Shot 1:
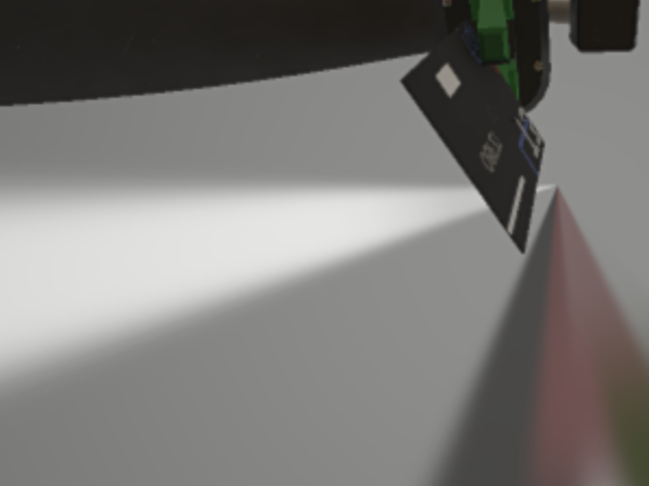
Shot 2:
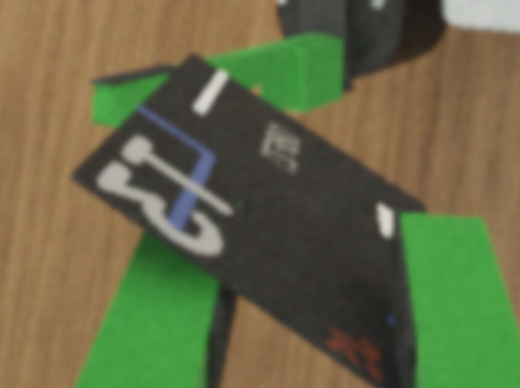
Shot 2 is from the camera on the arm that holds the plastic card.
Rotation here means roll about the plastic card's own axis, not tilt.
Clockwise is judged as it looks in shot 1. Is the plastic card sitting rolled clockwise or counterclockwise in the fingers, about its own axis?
counterclockwise
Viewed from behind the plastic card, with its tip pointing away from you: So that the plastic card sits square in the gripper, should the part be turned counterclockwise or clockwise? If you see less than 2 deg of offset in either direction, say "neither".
counterclockwise
